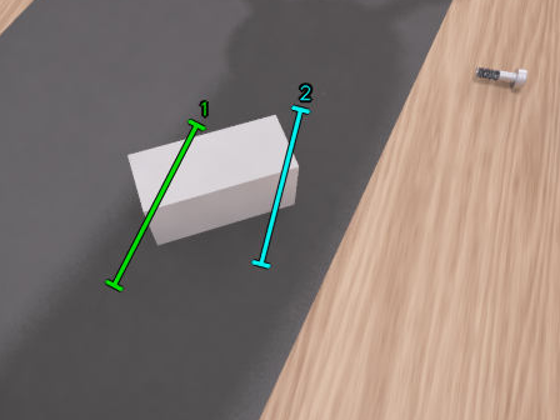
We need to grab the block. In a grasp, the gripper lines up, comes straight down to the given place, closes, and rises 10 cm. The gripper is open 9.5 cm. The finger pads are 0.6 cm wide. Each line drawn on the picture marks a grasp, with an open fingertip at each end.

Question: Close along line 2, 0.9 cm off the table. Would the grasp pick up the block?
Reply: No.
